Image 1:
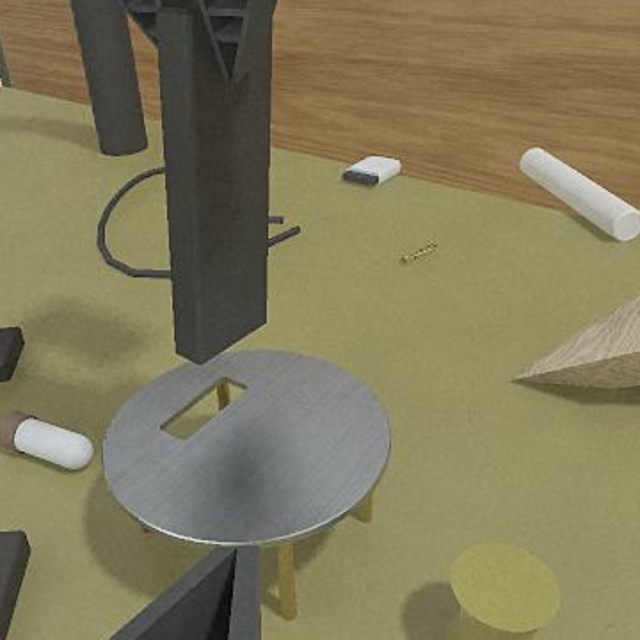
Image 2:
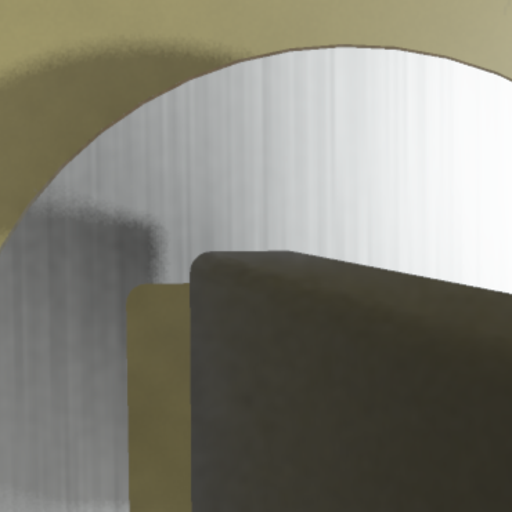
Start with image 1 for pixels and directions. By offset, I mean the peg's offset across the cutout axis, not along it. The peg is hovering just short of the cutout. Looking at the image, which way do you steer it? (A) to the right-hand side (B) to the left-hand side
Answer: B

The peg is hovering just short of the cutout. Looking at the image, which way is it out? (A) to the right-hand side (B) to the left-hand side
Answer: A

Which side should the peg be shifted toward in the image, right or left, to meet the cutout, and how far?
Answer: Left, 8.8 mm

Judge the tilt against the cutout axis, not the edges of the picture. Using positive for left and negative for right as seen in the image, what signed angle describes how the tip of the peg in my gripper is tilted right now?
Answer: 5°

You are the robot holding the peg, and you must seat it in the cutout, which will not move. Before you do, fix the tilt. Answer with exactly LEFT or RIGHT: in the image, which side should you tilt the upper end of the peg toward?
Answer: LEFT
